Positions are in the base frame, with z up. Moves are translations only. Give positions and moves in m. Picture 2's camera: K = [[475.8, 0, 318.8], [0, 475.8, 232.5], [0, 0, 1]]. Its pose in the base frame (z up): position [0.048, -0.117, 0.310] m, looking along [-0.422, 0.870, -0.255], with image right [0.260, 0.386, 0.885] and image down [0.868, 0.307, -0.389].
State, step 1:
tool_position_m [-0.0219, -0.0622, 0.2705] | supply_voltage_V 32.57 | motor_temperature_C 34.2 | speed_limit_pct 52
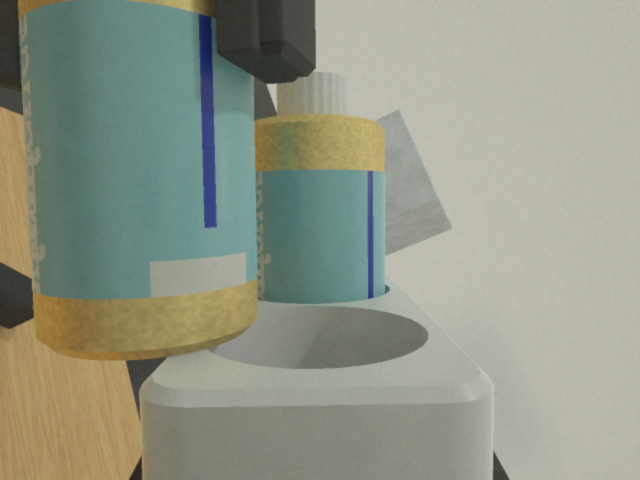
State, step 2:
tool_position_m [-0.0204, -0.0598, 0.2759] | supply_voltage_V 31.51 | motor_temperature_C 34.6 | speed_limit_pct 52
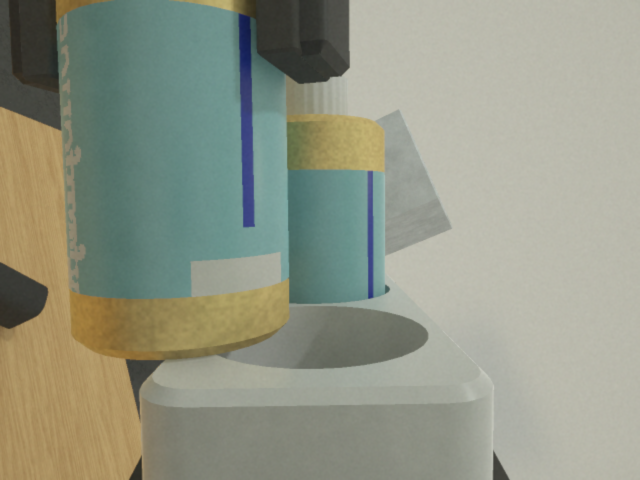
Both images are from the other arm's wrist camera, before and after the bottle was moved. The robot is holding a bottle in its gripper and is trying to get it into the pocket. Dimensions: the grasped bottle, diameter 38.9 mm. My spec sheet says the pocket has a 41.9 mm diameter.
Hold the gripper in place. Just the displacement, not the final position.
[0.0000, 0.0000, 0.0000]
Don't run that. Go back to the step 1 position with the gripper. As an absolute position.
[-0.0219, -0.0622, 0.2705]
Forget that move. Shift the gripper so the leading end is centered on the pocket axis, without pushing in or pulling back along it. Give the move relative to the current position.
[0.0065, 0.0086, 0.0218]
